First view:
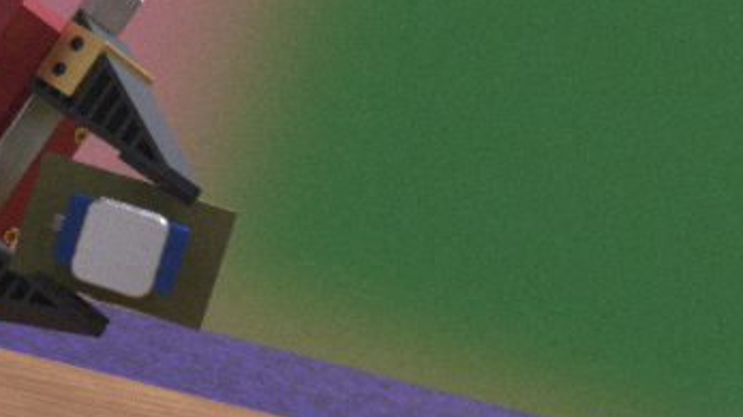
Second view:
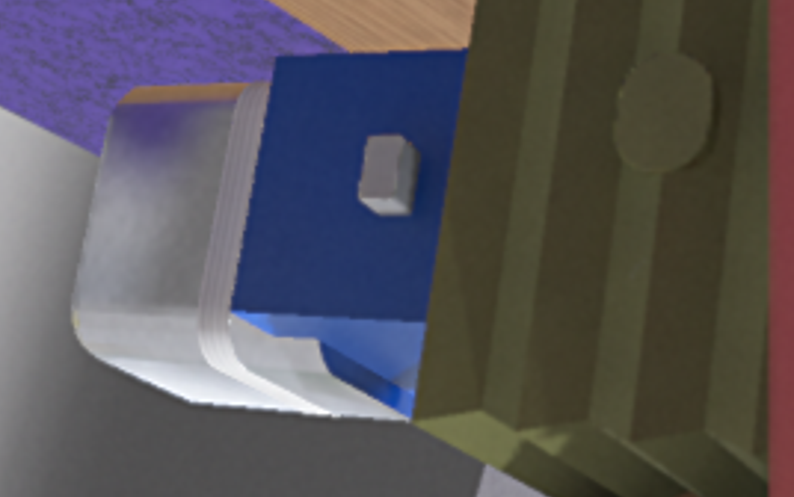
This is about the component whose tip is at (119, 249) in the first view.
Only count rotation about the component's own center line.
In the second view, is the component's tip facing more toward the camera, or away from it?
Away
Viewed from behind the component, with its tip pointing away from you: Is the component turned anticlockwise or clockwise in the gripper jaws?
Clockwise
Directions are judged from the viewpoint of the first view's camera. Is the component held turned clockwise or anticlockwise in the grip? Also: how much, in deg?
17.1° anticlockwise
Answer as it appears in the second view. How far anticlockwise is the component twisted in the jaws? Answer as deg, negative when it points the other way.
-17.1
